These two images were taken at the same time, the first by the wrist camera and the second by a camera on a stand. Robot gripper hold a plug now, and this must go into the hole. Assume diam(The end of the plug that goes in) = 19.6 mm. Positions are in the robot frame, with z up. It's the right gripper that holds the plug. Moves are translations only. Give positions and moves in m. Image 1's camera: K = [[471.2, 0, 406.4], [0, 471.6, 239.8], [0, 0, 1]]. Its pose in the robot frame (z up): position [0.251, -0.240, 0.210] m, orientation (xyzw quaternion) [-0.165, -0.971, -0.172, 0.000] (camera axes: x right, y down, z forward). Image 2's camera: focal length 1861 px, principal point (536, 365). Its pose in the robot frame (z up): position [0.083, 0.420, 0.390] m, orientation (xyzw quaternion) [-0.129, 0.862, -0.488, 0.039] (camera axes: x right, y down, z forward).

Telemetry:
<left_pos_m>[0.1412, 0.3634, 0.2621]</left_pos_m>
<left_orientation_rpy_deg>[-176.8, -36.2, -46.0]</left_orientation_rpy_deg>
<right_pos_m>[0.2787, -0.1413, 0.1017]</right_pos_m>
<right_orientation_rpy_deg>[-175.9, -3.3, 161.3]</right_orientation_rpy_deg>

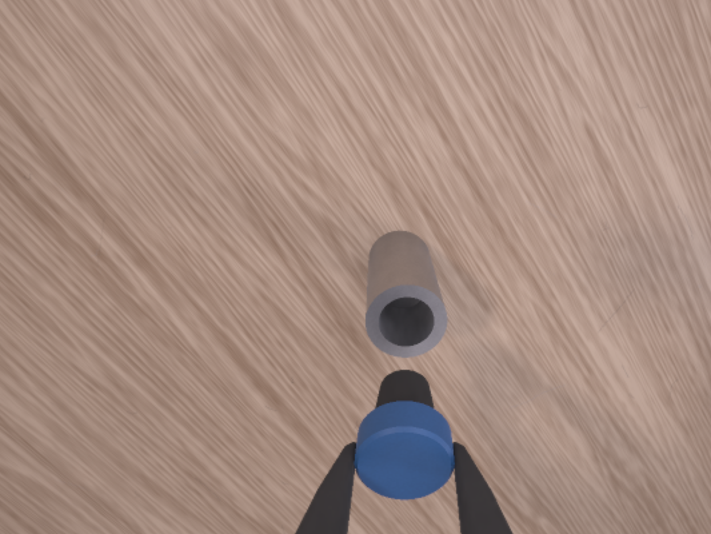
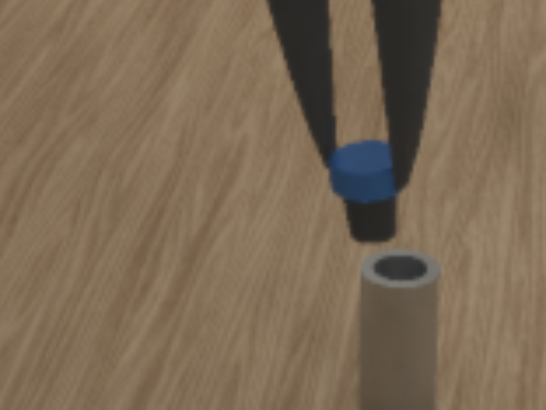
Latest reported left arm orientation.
[-176.8, -36.2, -46.0]

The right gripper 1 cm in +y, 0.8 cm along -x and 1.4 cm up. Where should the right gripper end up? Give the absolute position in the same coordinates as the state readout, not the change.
[0.2707, -0.1313, 0.1157]
